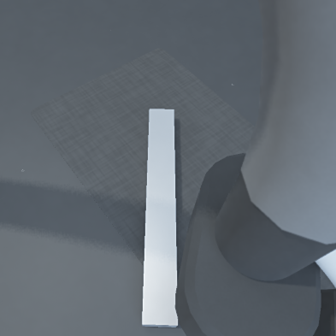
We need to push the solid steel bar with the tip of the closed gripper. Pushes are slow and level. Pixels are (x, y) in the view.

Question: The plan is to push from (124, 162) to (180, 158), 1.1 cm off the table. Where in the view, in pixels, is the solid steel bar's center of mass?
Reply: (160, 201)

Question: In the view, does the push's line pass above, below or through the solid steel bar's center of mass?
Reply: Above it

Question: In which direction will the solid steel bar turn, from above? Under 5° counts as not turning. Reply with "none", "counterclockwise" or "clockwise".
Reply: clockwise
